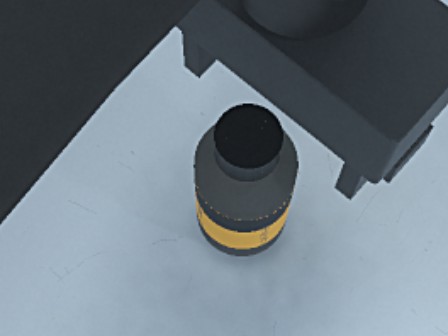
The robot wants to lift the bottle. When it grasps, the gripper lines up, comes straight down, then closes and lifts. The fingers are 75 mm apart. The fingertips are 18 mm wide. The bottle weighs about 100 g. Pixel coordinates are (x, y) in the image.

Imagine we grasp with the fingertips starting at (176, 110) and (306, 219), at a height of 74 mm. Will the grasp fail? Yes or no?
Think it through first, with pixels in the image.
Way in: clear.
The fingers overlap it by 31 mm from their tips.
Width at the pads: 43 mm
Once gripped, the pads press on it about 30° from head-on.
Weight: about 100 g
Center of mass: (244, 184), 2 mm horizontally from the middle of where it's gripped
The pads can hold that.
Answer: No
